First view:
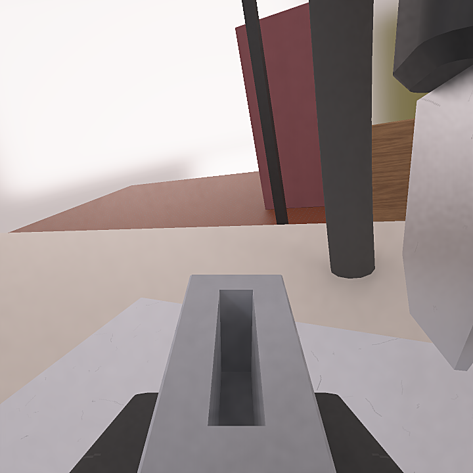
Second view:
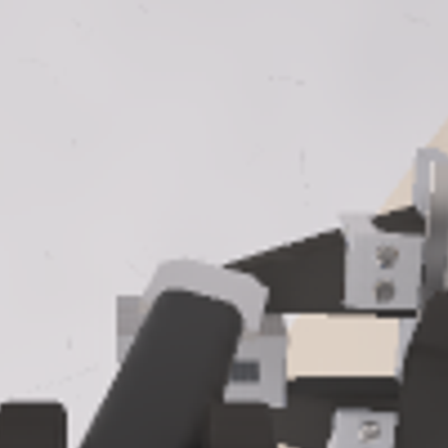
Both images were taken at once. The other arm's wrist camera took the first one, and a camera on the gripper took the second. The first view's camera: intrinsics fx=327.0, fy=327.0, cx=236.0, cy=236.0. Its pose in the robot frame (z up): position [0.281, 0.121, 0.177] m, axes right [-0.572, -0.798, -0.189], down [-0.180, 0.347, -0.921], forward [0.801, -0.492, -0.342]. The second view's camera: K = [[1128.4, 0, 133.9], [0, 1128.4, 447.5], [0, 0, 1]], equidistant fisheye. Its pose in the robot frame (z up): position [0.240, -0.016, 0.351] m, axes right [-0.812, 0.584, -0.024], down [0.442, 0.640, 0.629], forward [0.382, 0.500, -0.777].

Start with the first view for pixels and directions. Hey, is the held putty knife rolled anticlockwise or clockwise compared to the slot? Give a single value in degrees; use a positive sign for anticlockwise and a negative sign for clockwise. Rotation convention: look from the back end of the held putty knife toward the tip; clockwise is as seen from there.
-11
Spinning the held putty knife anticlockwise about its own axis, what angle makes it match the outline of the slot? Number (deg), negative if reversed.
11
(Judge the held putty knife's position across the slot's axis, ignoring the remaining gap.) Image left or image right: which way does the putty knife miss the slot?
Image right
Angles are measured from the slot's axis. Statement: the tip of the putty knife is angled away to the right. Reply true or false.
true
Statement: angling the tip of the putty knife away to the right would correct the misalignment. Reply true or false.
false
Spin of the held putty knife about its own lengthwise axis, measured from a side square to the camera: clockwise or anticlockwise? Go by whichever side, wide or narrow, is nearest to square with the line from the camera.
anticlockwise
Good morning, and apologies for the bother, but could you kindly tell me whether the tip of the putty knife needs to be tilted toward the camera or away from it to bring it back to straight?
Away
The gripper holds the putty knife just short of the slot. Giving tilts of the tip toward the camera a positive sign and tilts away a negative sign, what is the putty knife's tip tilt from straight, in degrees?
+11°
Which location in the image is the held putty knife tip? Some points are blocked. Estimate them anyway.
[433, 337]
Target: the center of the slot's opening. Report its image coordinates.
[236, 339]
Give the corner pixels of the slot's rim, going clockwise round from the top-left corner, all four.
[219, 289], [252, 289], [265, 425], [207, 426]
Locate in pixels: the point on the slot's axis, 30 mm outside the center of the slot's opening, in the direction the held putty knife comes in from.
[236, 98]
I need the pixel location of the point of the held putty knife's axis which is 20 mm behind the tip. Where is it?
[452, 174]
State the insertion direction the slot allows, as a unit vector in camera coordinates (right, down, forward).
[0.00, 0.93, 0.37]
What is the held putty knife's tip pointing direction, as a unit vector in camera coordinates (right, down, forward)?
[0.00, 0.98, 0.18]
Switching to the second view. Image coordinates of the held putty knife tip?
[218, 269]
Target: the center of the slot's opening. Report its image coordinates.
[201, 372]
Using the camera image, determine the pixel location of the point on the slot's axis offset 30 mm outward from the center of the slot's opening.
[209, 435]
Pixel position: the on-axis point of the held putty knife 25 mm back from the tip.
[201, 311]
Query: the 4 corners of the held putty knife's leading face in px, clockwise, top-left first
[185, 257], [252, 275], [250, 280], [183, 263]
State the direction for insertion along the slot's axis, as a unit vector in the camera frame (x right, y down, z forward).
[0.00, -0.47, 0.88]
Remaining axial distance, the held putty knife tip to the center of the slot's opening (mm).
2.5 mm
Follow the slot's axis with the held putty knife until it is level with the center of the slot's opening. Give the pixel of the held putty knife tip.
[217, 265]
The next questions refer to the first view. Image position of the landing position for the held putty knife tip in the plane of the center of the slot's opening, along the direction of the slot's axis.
[429, 353]
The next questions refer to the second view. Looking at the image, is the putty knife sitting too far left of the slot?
No
